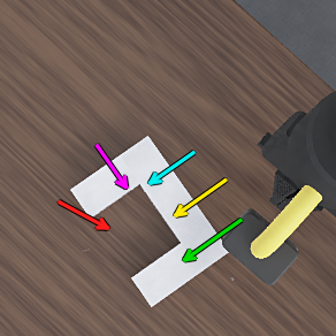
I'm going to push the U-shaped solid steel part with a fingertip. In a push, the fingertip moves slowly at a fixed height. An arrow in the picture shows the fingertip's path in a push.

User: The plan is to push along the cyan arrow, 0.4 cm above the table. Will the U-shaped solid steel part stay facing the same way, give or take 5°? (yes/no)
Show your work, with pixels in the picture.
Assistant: The push goes from [193, 152] to [150, 182].
In the picture, it goes mostly left.
The center of mass is at [156, 216].
The push's line passes above the center of mass.
Pushing left, above the center of mass, turns it counterclockwise.
Answer: no
